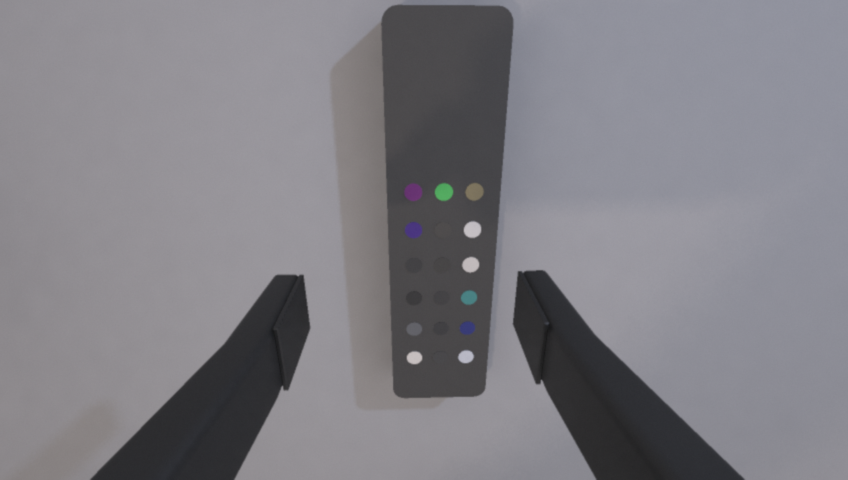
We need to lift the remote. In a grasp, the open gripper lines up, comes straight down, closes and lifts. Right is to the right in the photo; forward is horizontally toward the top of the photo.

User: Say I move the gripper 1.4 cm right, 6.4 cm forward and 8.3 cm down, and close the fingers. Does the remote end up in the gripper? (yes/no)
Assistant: yes
